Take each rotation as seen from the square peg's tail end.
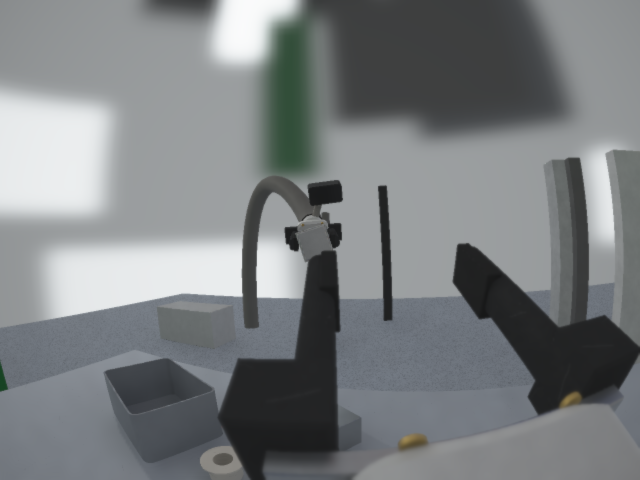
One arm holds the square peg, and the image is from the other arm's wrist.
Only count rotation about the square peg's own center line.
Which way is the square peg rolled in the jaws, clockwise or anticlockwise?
Clockwise
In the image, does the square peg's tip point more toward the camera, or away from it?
Toward
